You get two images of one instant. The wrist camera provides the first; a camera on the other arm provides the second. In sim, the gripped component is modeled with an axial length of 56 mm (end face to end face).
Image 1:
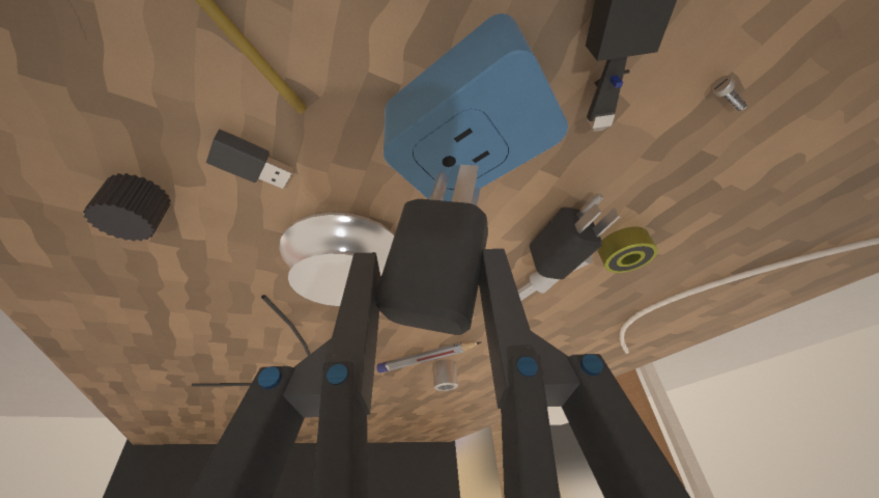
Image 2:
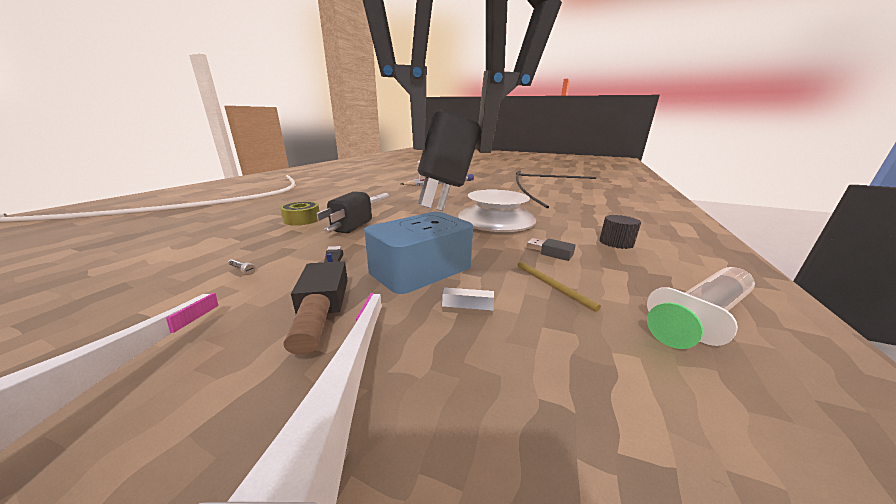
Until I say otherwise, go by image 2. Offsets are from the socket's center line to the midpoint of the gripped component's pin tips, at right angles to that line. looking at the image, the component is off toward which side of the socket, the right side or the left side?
the right side
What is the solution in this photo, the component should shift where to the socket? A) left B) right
A
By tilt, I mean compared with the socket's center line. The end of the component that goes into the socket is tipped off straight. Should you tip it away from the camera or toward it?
away
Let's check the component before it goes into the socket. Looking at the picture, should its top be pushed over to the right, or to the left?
Left
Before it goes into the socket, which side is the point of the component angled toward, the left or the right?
It's angled toward the left.
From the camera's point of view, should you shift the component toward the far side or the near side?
The near side
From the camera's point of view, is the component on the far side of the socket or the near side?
The far side
